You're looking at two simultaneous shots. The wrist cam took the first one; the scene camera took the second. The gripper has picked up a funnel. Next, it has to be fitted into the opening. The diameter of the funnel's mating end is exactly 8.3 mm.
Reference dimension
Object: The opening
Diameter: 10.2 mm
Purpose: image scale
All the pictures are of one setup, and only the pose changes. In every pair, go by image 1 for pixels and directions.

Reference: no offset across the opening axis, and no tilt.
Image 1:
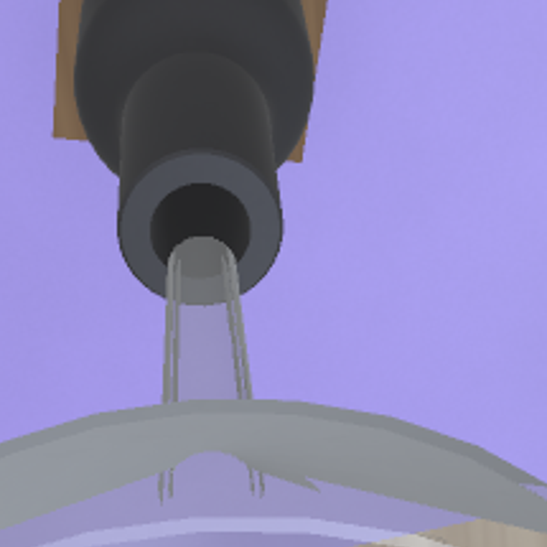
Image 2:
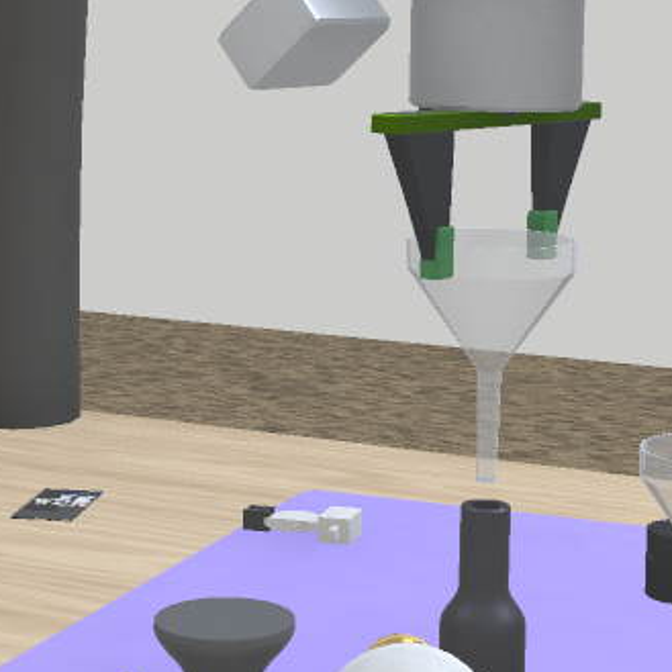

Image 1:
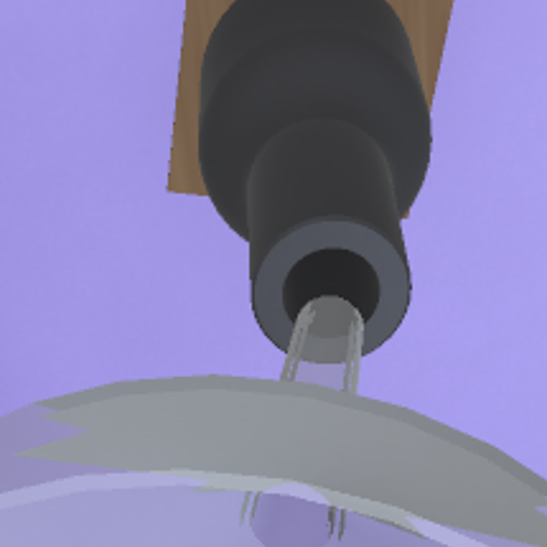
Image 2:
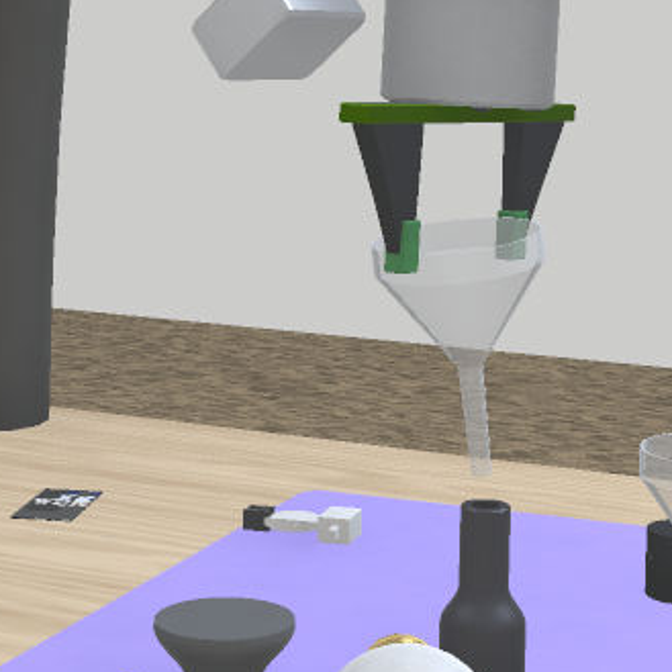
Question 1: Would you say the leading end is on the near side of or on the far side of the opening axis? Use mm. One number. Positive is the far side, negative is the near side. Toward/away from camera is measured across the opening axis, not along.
-1.5
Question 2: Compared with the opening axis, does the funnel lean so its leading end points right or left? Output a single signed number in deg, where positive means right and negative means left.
7
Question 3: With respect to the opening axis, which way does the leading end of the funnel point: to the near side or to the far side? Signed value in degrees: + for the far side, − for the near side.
5
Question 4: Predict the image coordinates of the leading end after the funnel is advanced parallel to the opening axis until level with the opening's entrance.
(324, 281)
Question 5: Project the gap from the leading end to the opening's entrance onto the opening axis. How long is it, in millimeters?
10.2 mm

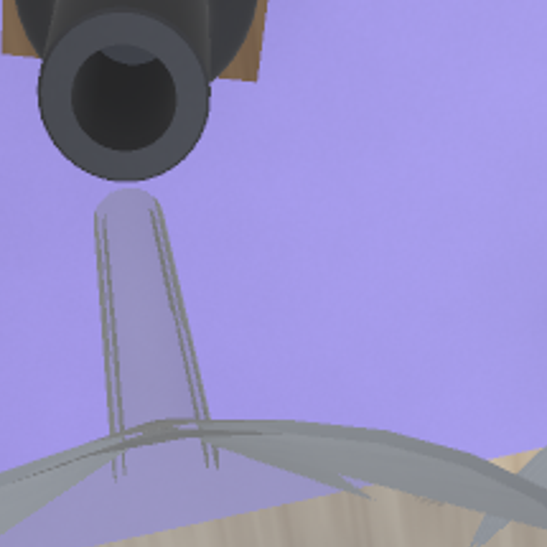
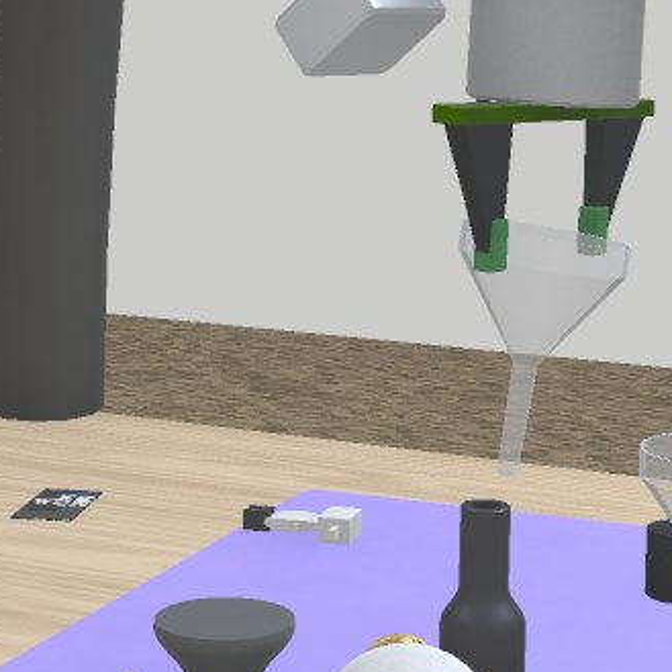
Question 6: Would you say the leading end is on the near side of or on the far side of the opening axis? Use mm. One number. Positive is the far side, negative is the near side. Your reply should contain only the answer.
7.3
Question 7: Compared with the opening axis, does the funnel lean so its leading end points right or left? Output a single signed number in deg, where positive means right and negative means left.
-7
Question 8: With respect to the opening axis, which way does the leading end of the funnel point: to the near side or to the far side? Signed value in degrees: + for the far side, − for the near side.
-5
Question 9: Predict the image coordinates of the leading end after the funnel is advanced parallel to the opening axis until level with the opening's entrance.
(132, 174)
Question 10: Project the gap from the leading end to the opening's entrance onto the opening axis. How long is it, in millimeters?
11.3 mm

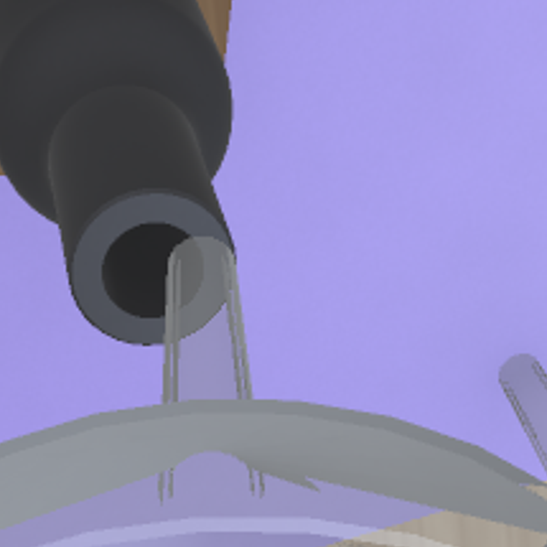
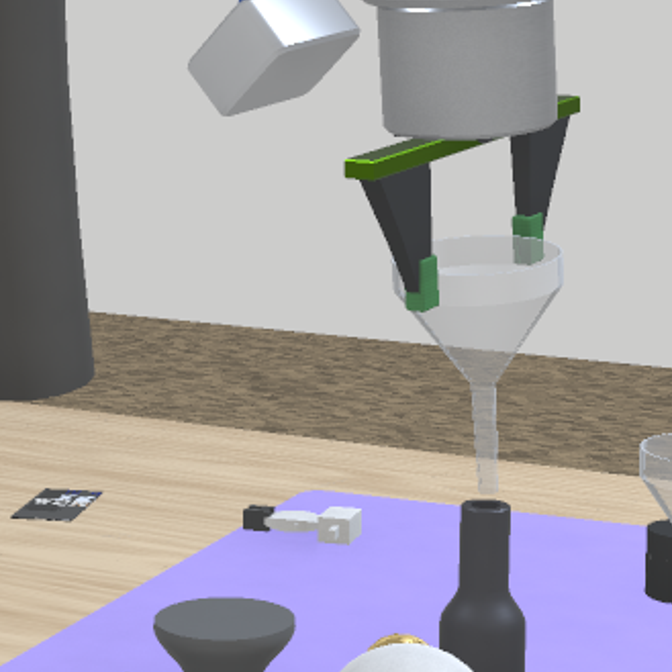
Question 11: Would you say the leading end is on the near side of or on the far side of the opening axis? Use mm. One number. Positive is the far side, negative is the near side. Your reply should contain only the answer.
-0.6
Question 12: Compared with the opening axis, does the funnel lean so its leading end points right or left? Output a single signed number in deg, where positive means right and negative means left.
7
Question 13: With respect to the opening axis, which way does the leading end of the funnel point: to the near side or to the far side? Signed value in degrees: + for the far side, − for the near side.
2
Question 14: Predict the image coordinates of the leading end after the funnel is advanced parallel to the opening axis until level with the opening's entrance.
(196, 251)
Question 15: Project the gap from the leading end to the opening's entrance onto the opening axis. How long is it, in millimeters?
3.5 mm

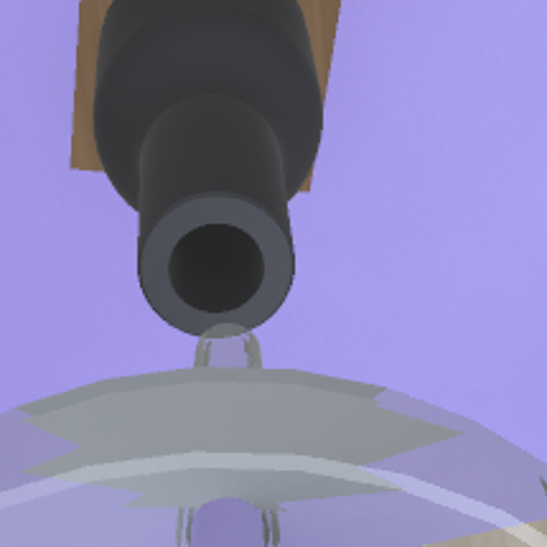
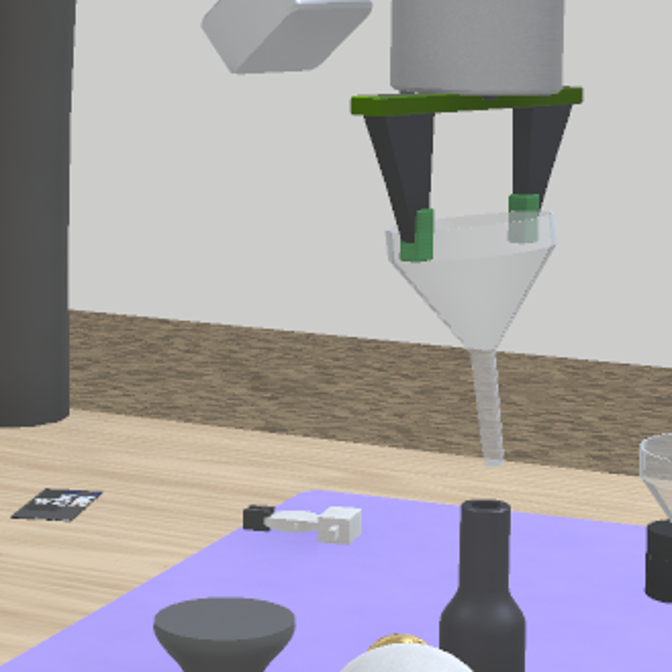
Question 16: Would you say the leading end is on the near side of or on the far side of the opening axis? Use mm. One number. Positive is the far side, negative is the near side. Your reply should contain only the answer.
2.5
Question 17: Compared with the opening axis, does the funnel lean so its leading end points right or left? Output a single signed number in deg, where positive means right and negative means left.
1
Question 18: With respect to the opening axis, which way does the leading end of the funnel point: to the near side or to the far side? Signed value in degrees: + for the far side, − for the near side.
7
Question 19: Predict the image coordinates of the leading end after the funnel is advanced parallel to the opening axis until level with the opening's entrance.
(223, 289)
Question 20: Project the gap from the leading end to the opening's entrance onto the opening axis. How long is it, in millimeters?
13.9 mm

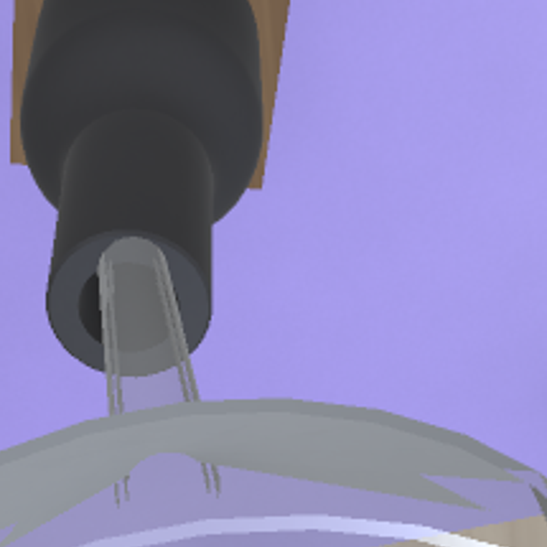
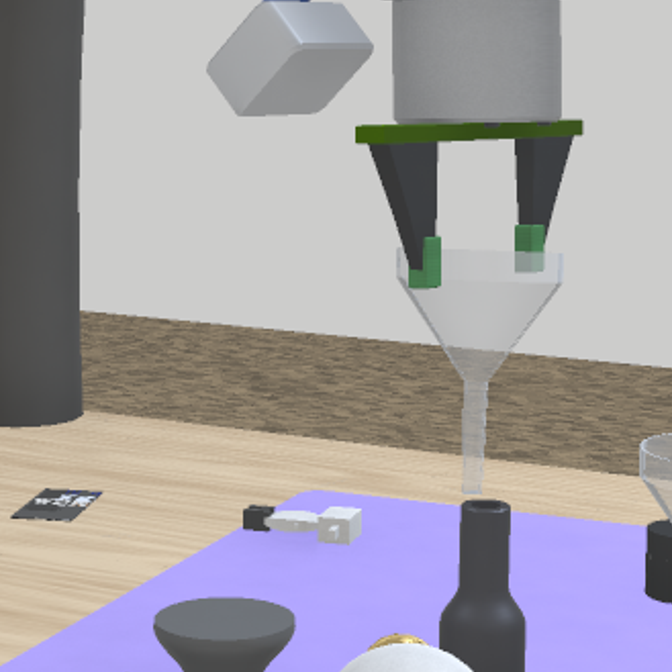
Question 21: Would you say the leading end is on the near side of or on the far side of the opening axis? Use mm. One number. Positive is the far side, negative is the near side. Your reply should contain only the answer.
-6.0
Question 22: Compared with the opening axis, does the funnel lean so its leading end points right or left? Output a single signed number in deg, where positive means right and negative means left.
-6
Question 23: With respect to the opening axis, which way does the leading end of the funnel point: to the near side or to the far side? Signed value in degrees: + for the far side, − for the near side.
4
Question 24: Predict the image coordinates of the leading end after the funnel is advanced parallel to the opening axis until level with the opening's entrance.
(133, 254)
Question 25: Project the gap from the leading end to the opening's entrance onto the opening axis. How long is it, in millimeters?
2.8 mm
